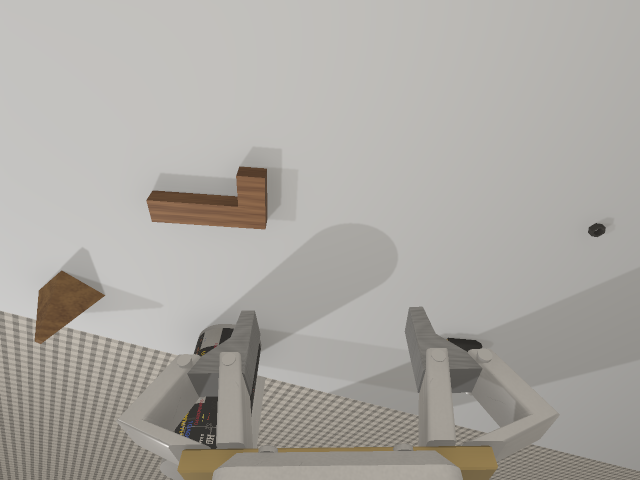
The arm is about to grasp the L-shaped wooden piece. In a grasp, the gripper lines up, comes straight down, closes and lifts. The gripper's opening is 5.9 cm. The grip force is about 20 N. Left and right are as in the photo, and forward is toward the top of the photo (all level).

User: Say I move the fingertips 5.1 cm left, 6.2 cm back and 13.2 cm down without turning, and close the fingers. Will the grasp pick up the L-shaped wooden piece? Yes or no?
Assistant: No
